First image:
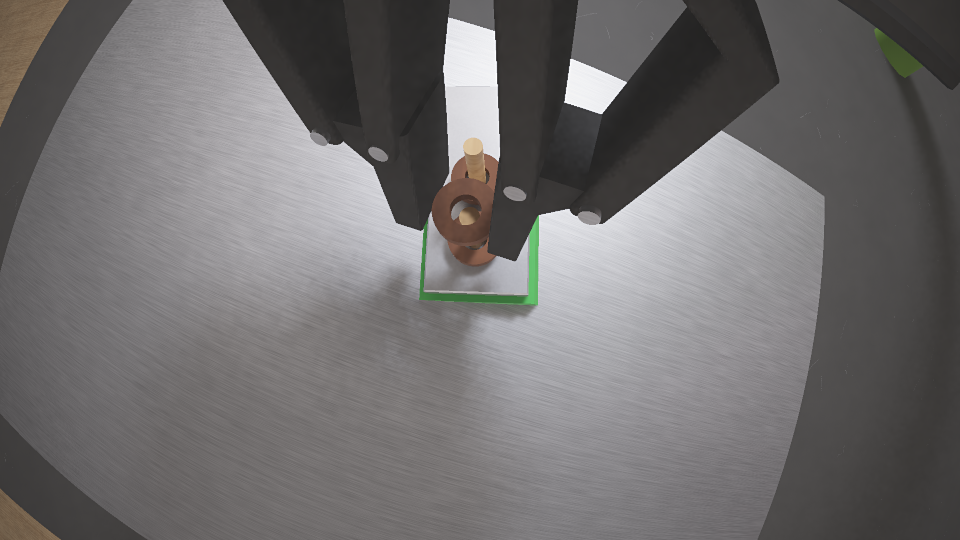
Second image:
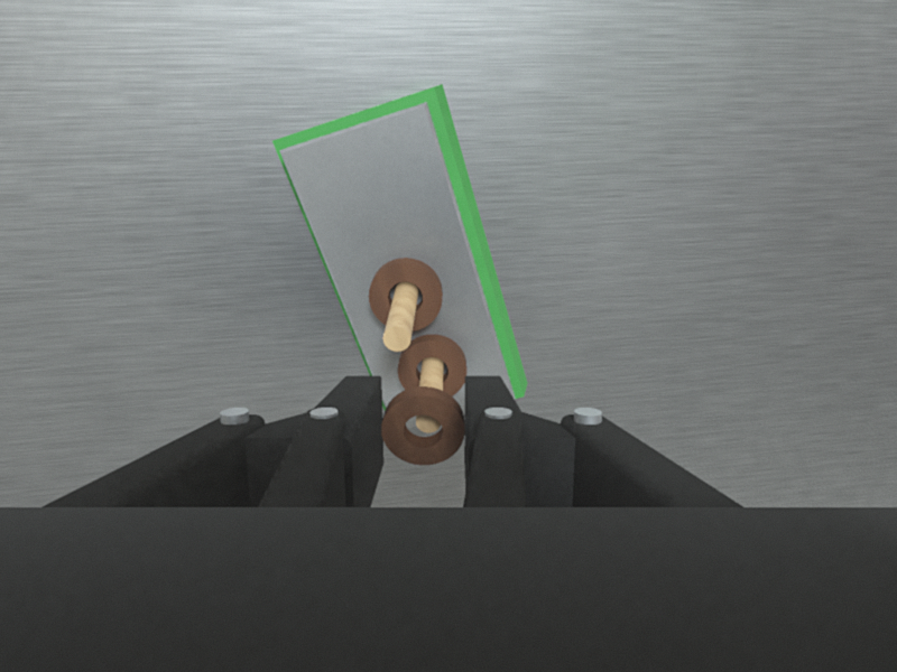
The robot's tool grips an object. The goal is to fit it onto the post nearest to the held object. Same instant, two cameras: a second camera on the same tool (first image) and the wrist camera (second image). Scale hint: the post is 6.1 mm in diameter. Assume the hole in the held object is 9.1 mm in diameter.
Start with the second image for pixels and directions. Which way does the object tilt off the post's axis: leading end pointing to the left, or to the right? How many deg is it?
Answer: 0°
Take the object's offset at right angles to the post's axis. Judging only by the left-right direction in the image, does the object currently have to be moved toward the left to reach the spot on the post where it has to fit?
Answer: No
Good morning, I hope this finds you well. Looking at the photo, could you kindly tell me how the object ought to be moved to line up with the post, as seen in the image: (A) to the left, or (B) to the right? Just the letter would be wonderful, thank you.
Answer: B
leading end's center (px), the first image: (466, 214)
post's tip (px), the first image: (469, 216)
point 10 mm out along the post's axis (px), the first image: (466, 206)
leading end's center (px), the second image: (424, 420)
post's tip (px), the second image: (428, 422)
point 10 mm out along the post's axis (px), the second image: (426, 447)
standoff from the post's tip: 0 mm
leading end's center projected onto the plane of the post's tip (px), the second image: (424, 420)
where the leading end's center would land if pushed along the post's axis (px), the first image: (466, 214)
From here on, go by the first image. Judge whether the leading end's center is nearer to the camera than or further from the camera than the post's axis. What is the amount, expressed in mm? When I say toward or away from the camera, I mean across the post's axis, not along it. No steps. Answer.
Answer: further, 1 mm
